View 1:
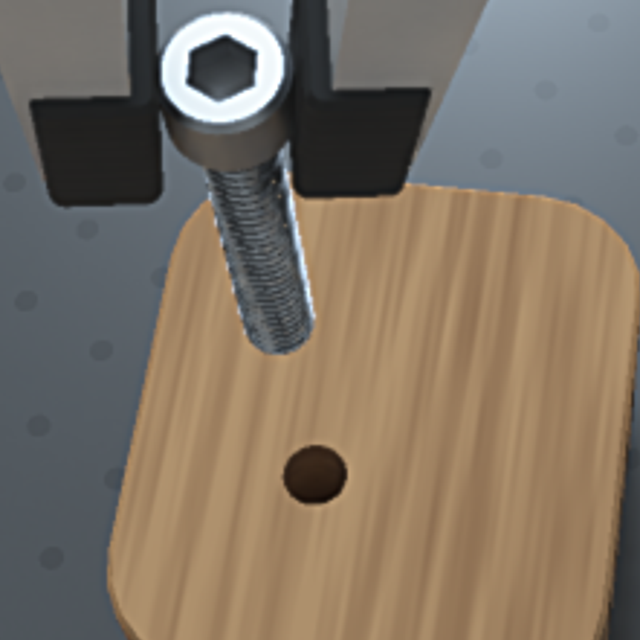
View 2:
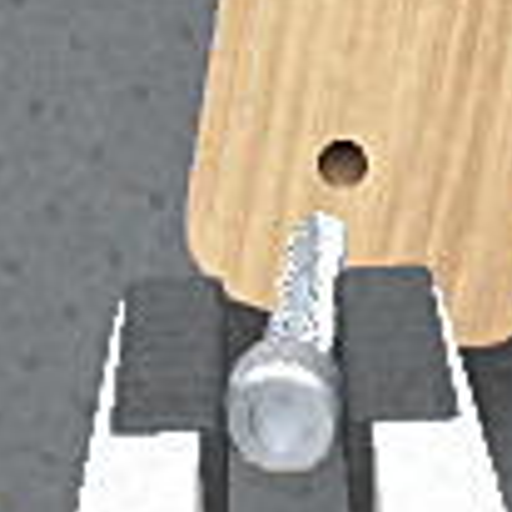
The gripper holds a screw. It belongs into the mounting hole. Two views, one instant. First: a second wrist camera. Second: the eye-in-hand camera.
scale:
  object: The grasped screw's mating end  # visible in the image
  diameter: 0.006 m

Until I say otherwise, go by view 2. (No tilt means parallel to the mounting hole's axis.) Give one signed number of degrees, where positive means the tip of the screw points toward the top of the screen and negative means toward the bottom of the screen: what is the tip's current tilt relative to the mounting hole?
3

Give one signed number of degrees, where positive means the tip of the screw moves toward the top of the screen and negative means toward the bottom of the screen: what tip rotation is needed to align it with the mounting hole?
-3

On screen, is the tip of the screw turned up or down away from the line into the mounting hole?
up
